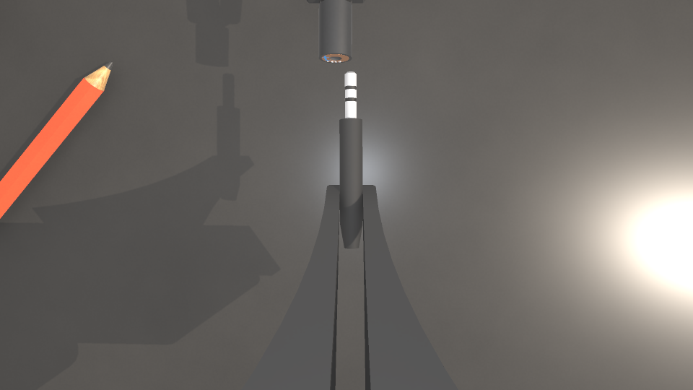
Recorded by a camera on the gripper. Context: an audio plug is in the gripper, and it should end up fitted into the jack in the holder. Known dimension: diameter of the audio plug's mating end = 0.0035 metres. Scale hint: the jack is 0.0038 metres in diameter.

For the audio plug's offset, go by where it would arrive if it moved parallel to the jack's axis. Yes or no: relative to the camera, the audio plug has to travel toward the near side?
Yes
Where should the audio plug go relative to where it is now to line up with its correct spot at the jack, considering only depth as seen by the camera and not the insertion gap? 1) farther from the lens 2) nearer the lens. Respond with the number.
2
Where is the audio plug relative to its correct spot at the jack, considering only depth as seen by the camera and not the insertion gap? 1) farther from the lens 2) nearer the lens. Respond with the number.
1
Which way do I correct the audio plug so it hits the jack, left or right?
left
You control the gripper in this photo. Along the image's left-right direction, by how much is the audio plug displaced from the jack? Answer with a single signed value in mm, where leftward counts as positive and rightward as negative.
-5 mm
